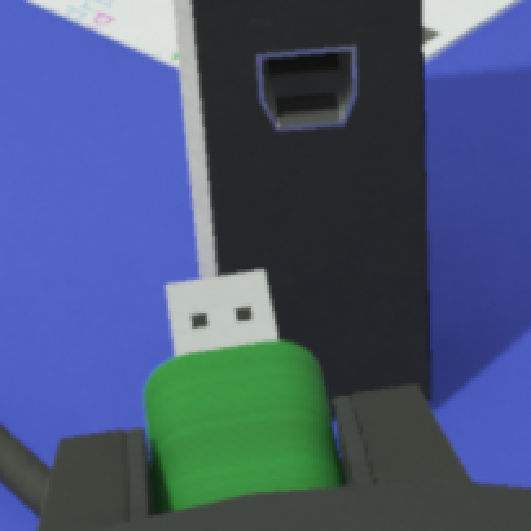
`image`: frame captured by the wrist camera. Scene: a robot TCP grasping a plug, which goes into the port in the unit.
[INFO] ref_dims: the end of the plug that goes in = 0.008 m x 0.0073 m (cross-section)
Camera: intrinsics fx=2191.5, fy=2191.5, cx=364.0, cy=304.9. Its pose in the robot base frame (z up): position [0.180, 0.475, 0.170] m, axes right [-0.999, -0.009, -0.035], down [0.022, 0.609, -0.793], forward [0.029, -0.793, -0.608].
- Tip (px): (220, 311)
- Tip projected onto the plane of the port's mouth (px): (199, 115)
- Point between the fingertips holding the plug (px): (249, 482)
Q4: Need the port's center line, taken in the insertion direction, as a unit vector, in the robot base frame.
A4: [0.13, -0.99, 0.00]
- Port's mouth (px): (308, 89)
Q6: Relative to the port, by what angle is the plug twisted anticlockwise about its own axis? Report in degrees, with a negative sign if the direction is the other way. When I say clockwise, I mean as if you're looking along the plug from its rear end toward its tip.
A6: 2
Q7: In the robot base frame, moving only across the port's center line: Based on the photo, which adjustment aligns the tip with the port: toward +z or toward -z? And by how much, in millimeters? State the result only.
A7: +z, 1.7 mm
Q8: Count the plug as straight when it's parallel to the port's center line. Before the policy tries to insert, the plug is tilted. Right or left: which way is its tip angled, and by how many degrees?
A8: Left, 2 degrees
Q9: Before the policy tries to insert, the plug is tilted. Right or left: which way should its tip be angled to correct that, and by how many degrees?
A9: Right, 2 degrees
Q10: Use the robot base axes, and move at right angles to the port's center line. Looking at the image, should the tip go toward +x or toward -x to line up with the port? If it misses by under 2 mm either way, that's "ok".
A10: -x
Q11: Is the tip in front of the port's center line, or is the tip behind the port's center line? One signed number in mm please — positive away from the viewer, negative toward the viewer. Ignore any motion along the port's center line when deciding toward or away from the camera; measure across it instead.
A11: 1.1
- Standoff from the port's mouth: 30.0 mm
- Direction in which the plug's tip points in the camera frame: [-0.15, -0.59, 0.79]
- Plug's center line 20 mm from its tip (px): (246, 470)
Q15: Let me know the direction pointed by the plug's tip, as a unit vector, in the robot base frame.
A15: [0.16, -0.99, -0.01]
